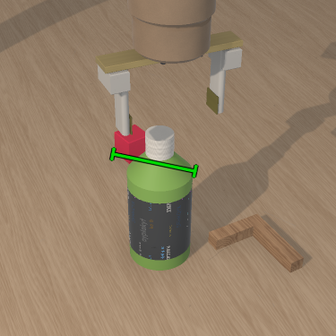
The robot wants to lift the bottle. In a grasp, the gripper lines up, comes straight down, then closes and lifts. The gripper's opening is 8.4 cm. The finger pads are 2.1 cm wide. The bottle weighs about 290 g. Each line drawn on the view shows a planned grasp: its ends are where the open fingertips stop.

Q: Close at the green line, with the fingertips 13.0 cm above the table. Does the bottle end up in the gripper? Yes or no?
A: No
